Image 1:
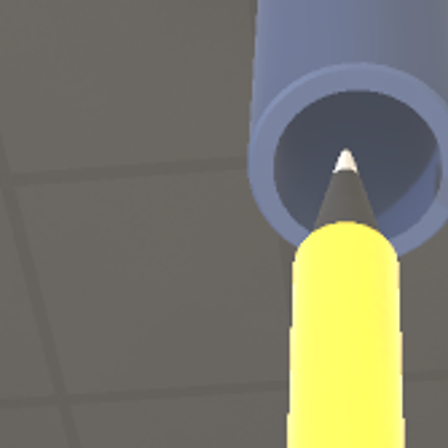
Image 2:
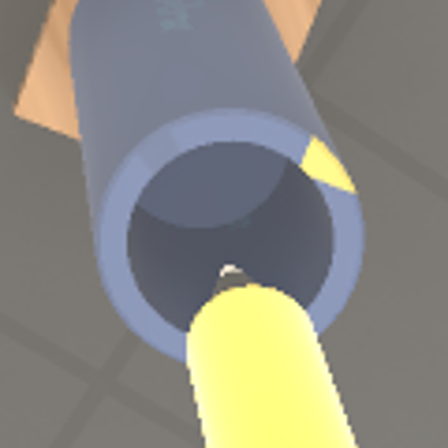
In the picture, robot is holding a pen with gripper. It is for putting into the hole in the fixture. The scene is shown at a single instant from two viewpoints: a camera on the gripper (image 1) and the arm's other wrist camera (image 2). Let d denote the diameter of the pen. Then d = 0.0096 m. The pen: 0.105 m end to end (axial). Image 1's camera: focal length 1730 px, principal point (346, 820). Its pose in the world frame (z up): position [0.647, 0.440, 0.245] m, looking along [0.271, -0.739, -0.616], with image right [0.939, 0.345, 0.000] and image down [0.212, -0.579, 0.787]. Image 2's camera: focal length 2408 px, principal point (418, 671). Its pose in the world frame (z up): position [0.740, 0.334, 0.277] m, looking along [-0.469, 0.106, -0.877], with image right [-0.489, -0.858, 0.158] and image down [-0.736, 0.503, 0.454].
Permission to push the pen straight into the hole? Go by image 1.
Yes. It's lined up and straight, so guide it straight in.
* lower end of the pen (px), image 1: (345, 154)
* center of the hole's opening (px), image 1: (357, 170)
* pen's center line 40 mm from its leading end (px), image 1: (346, 418)
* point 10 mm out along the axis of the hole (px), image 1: (358, 229)
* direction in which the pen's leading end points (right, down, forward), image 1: [0.00, -0.79, 0.62]
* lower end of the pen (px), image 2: (228, 270)
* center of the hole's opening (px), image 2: (231, 243)
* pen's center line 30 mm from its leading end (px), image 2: (266, 401)
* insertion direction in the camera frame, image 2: [-0.16, -0.45, 0.88]
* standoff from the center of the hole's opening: 0.2 mm
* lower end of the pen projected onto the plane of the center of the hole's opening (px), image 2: (228, 269)
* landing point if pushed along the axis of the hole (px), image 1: (345, 153)
